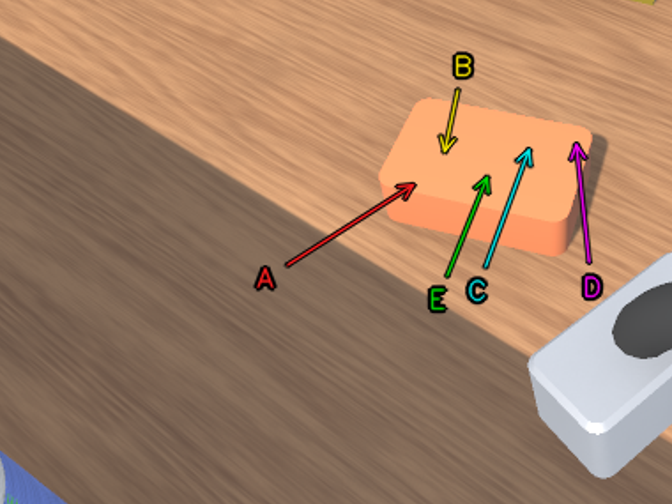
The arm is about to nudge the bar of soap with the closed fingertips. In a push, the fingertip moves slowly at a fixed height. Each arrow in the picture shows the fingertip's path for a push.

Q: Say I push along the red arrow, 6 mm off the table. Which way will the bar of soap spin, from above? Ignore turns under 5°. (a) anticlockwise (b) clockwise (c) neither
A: b
